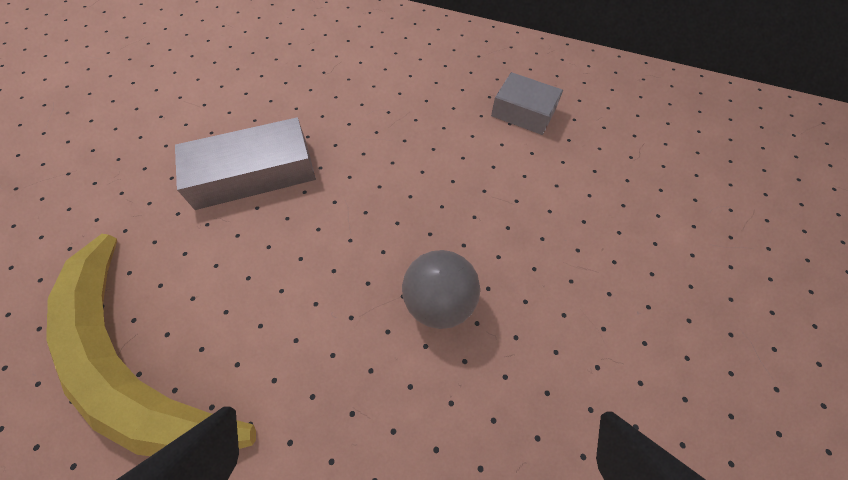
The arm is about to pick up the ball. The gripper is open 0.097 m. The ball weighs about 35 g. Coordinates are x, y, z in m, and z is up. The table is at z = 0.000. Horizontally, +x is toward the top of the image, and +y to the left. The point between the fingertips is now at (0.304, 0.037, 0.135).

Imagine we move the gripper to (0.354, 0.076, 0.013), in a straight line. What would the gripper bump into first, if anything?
Nothing
